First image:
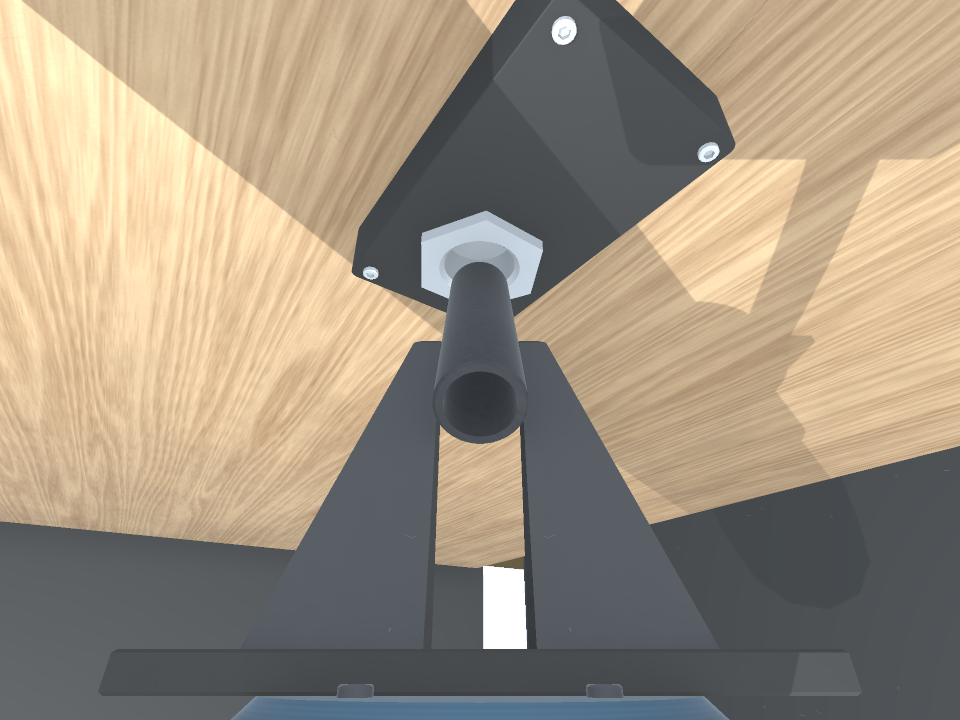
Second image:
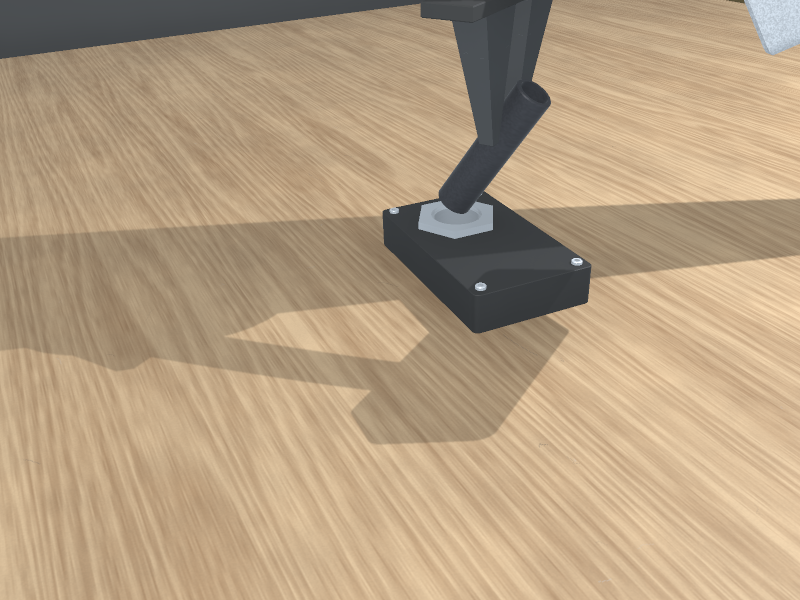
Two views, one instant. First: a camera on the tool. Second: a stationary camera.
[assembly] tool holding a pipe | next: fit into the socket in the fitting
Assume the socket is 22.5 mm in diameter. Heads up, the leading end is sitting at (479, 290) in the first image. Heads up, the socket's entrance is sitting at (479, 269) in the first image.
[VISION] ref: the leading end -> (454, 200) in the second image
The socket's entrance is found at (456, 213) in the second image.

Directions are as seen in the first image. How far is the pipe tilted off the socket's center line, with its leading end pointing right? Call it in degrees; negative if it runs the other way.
0

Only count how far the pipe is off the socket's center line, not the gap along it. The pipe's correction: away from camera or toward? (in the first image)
Toward the camera.

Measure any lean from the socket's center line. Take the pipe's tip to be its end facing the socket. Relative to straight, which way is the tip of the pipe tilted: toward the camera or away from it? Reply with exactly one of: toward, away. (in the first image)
away

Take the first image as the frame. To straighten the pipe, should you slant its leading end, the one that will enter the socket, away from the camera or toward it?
toward
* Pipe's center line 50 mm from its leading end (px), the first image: (480, 356)
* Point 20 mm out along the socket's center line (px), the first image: (479, 321)
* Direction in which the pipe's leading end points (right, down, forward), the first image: [0.00, -0.42, 0.91]
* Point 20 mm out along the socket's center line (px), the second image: (456, 176)
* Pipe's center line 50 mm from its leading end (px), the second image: (508, 127)
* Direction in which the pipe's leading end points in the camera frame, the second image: [-0.45, 0.58, 0.67]
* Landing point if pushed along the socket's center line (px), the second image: (454, 213)
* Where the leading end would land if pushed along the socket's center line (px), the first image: (479, 272)
